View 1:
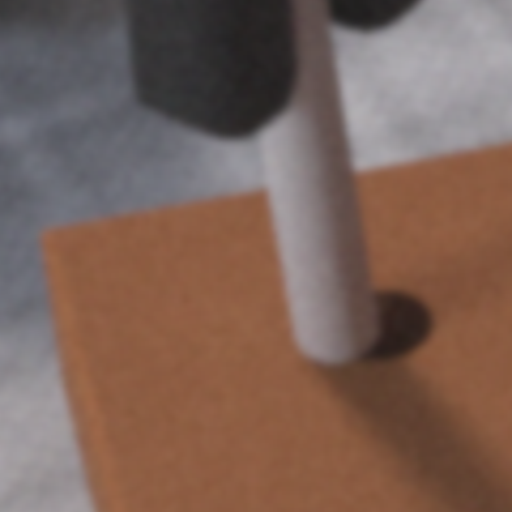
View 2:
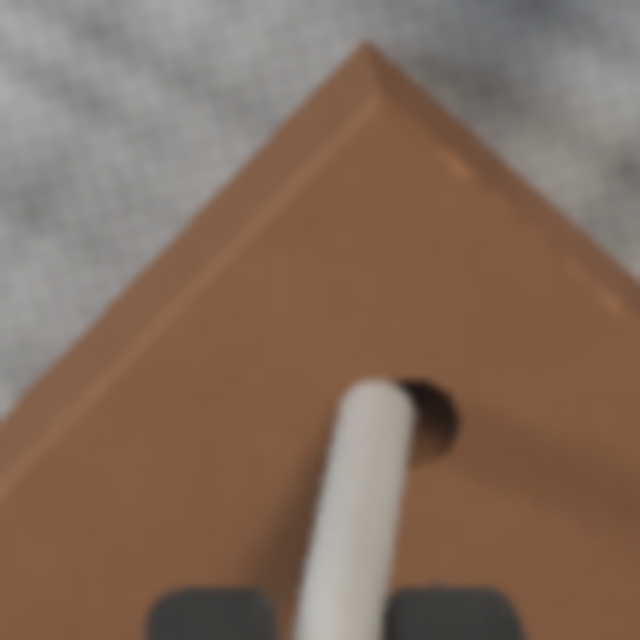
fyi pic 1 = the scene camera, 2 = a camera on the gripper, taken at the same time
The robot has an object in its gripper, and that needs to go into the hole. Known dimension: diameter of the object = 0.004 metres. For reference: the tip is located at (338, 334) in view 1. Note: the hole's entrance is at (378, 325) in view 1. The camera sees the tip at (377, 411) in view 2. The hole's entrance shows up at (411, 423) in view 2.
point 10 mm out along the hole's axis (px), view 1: (364, 160)
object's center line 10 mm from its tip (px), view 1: (314, 194)
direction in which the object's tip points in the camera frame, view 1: [0.12, 0.67, 0.73]
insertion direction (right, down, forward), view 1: [0.08, 0.78, 0.62]
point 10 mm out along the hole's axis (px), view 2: (428, 501)
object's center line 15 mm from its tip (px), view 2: (352, 545)
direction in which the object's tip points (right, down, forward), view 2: [0.22, -0.40, 0.89]
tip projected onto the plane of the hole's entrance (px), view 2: (376, 408)
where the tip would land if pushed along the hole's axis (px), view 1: (338, 341)

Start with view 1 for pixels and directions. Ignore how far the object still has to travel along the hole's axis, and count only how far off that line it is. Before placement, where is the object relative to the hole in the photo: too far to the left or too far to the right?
It's too far to the left.

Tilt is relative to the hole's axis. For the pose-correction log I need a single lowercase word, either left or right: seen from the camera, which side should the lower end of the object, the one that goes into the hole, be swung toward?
left

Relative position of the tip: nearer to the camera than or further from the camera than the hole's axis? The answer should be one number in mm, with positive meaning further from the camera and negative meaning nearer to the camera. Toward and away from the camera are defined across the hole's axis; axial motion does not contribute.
-1.0

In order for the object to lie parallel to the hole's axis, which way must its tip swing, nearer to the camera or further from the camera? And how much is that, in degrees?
9.3° nearer

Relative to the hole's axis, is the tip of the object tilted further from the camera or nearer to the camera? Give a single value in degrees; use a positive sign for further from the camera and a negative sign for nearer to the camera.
9.3
